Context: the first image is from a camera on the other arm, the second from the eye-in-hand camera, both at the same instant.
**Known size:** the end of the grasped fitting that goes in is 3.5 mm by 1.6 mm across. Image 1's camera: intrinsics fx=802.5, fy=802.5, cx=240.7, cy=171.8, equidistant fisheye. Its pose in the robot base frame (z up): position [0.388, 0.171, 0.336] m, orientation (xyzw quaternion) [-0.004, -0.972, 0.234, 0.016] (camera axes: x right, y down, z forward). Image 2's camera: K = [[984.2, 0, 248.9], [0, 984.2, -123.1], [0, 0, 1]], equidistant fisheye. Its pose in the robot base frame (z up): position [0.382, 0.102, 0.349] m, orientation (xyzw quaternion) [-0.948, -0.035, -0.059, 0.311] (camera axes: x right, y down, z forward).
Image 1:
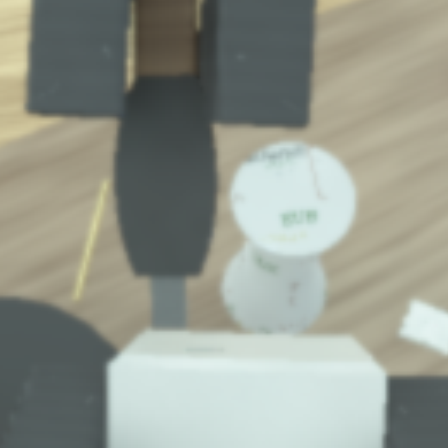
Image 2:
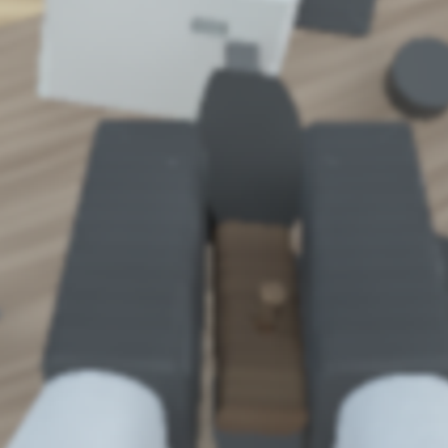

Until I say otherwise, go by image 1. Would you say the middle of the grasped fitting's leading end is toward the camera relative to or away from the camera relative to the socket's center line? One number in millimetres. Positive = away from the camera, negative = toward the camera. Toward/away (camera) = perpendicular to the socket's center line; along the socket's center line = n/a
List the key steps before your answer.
Image 1: leading end at (169, 328), socket at (203, 350)
Image 2: leading end at (241, 46), socket at (209, 27)
Let g be the gap along the axis, d the offset away from image 1's camera, and s the offset to the right in image 1
s ≈ -3.5 mm
In image 1 it looks 2.1 mm out along the axis: 0.99 g + 0.15 d = 2.1
In image 2 it looks 1.8 mm out along the axis: 0.63 g + 0.77 d - 0.02 s = 1.8
Solving: g = 2.0 mm, d = 0.6 mm
Answer: 0.6

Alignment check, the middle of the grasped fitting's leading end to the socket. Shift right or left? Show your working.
Leading end at (169, 328), socket at (203, 350)
Gap along the axis ≈ 2.0 mm
Pushed straight in, it lands at (169, 348)
Its miss has a component of 34.3 px left
Scale that way ≈ 9.89 px/mm
Offset = 34.3 / 9.89 = 3.5 mm
Answer: Right
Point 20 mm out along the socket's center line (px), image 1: (209, 152)
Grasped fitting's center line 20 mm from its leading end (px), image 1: (166, 131)
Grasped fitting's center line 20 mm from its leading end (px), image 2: (249, 193)
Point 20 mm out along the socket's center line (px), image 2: (200, 166)
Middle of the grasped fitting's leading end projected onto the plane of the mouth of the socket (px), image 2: (241, 34)

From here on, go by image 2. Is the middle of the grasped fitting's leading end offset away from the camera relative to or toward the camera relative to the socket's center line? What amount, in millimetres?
0.8 mm away

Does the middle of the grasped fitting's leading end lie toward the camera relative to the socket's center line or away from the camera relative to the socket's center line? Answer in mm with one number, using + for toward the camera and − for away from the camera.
-0.8
